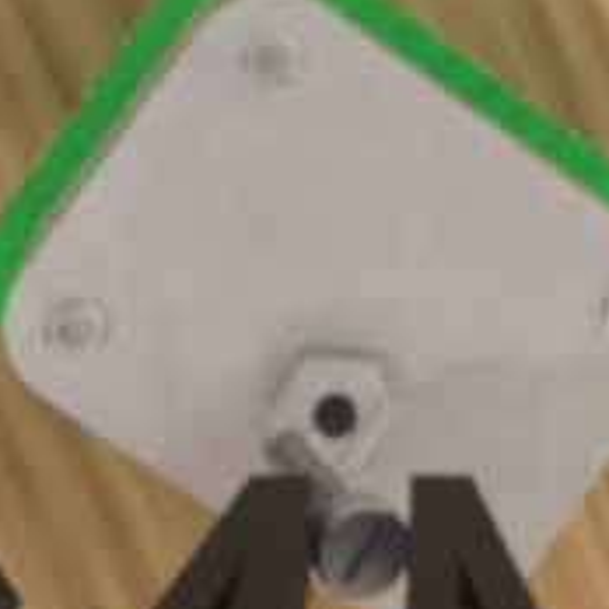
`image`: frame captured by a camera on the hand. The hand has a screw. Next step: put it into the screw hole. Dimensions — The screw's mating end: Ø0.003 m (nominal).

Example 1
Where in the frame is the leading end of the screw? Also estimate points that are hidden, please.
(284, 448)

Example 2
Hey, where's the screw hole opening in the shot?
(335, 417)

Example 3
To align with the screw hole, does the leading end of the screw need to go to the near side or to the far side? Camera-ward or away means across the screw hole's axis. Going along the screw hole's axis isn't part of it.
Far side

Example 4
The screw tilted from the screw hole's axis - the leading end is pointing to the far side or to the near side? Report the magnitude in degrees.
Near side, 2°

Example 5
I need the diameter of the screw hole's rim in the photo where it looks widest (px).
45 px

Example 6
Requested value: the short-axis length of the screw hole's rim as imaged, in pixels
43 px

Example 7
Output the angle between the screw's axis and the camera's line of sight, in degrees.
20°

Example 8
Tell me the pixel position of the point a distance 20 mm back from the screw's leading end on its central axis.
(353, 539)

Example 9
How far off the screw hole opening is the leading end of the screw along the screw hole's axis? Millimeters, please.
10.5 mm

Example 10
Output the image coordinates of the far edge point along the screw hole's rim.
(340, 439)

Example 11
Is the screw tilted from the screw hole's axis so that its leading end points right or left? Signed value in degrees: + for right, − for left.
-9

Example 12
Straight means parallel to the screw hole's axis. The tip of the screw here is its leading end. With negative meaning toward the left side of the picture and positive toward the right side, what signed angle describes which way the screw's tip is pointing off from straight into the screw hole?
-9°

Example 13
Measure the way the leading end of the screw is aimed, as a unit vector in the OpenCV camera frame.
[-0.33, -0.03, 0.95]

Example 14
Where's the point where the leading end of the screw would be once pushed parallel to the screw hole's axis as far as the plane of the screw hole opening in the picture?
(278, 408)

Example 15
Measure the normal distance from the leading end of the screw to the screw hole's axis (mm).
4.3 mm
